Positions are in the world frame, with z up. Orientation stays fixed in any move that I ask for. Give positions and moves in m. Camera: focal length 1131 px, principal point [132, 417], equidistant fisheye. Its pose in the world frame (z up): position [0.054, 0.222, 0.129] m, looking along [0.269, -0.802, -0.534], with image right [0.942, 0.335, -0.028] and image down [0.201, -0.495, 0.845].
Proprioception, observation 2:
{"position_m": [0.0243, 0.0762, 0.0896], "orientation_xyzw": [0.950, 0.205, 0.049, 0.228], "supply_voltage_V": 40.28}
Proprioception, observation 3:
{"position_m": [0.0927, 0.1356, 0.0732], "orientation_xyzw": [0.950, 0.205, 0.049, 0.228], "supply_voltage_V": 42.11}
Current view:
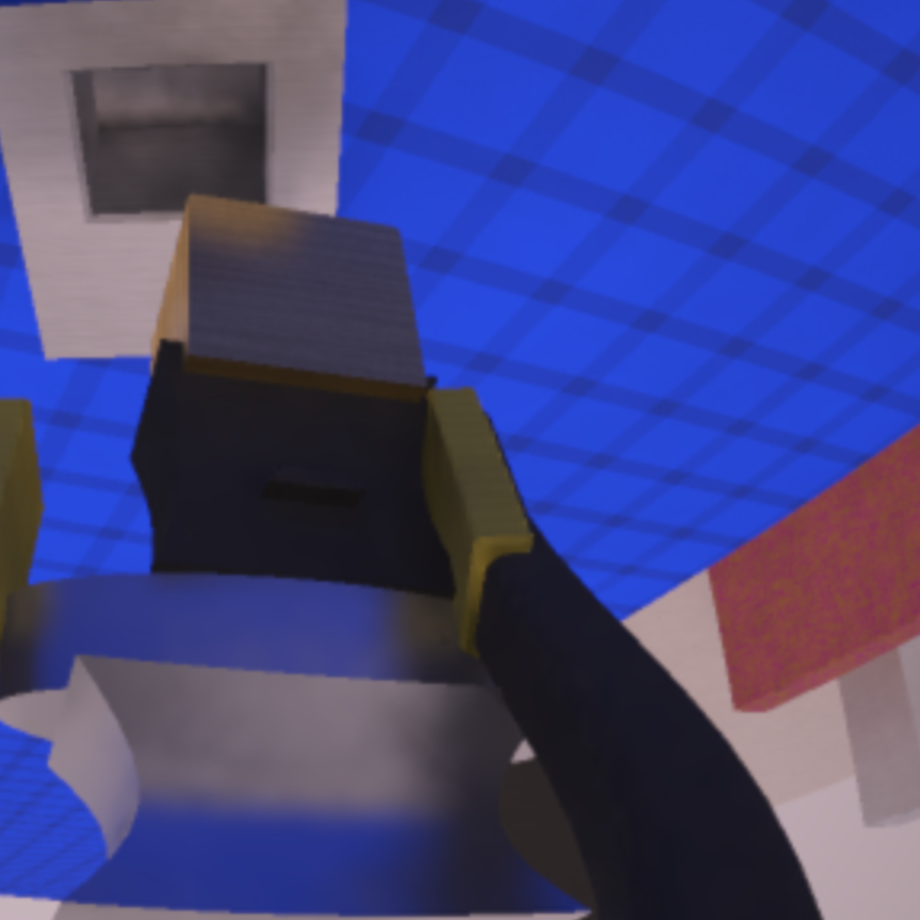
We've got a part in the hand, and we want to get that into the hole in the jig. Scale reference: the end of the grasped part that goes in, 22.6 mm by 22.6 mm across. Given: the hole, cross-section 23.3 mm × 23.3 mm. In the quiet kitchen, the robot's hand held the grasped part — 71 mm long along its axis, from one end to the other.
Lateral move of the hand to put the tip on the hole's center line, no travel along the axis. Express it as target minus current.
[-0.0101, -0.0040, -0.0001]
